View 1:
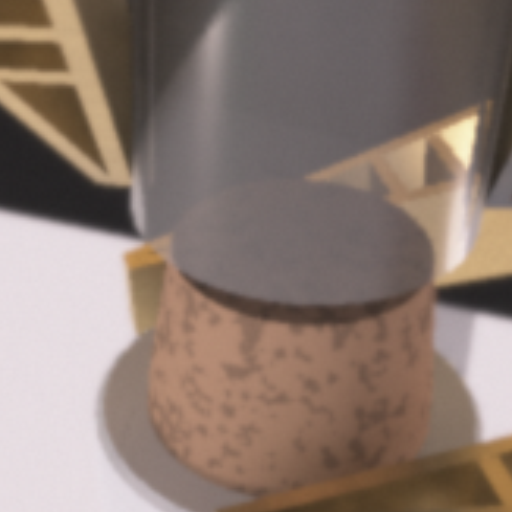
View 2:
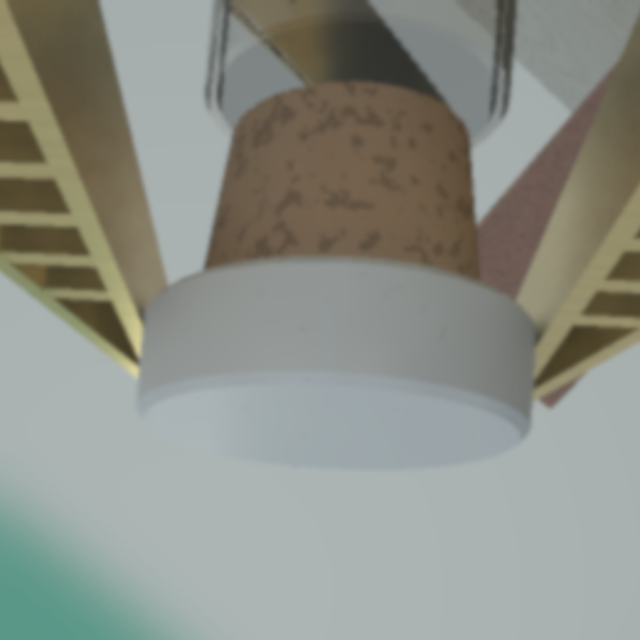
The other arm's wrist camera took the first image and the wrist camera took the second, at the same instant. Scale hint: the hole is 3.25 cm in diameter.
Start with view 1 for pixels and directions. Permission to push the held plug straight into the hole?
Yes. It's lined up and straight, so slide it straight in.
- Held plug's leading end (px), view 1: (301, 246)
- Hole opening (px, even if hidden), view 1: (304, 204)
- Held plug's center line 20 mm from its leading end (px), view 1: (288, 393)
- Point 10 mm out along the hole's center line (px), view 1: (297, 284)
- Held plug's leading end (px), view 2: (349, 146)
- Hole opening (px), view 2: (354, 105)
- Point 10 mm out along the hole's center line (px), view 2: (347, 188)
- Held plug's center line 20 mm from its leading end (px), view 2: (336, 313)
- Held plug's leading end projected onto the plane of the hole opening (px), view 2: (352, 105)
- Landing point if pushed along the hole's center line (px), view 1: (305, 205)
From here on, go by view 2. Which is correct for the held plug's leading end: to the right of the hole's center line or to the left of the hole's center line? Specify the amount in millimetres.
0 mm
